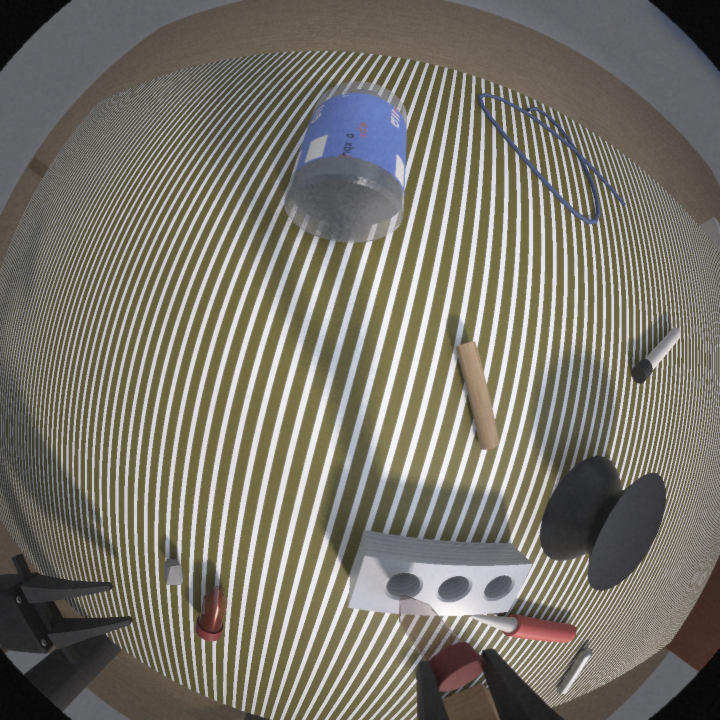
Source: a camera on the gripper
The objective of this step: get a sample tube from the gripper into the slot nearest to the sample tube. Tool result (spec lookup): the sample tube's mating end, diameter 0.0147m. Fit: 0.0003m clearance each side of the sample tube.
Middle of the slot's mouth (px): x=403, y=586
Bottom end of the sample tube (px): x=403, y=597
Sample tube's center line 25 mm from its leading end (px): x=428, y=632
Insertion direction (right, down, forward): [0.00, 0.10, 0.99]
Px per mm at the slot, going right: 2.3
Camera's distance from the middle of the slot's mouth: 14.2 cm
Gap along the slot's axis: 3 mm
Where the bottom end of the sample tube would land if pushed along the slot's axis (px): x=402, y=593
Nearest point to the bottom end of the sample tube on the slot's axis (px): x=404, y=590

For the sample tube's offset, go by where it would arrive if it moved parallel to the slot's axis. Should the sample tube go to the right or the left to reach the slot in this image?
The right

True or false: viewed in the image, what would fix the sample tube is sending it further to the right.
True

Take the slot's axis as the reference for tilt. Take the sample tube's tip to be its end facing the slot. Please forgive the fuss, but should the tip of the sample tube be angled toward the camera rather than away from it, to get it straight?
No

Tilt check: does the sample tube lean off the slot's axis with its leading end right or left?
Left

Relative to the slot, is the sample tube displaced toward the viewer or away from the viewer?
Away from the viewer

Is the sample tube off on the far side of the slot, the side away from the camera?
Yes
